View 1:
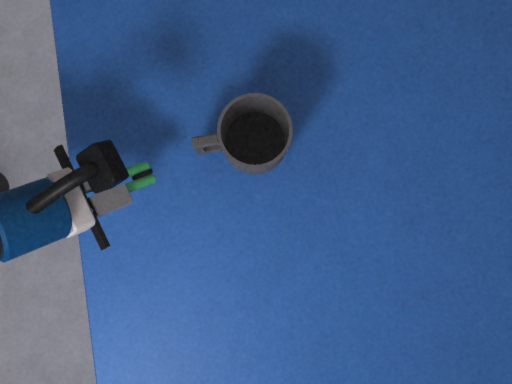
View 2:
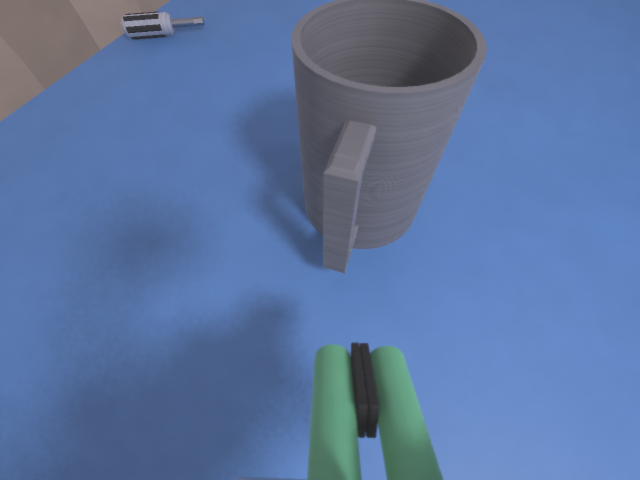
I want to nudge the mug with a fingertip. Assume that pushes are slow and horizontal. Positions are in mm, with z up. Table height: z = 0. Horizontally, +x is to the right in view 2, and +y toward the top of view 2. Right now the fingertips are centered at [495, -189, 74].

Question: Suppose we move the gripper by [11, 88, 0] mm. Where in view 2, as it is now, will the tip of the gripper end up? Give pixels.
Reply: [370, 145]

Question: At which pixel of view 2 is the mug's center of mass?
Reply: [365, 157]

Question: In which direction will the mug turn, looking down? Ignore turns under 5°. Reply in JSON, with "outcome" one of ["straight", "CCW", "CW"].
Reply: {"outcome": "straight"}

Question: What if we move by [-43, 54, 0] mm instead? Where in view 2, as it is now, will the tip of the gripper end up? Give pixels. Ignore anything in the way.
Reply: [237, 207]

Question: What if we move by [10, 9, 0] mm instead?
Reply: [389, 323]

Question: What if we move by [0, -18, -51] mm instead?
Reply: [348, 428]

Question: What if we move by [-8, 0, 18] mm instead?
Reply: [334, 341]

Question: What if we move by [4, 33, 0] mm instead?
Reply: [364, 254]

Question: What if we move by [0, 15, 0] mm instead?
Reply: [355, 304]

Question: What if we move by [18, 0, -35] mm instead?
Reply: [394, 373]
